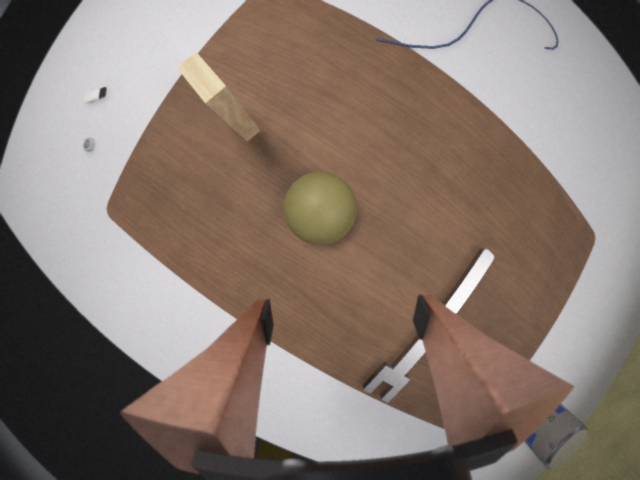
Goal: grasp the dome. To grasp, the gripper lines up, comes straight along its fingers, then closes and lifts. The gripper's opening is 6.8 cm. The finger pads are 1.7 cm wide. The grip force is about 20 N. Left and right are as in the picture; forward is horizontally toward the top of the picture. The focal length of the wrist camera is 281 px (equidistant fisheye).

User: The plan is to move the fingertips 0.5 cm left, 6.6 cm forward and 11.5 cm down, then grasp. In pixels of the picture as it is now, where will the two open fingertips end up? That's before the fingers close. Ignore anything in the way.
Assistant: [288, 188] and [368, 187]

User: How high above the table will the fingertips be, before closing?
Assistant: 2.4 cm

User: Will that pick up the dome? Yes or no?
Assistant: No
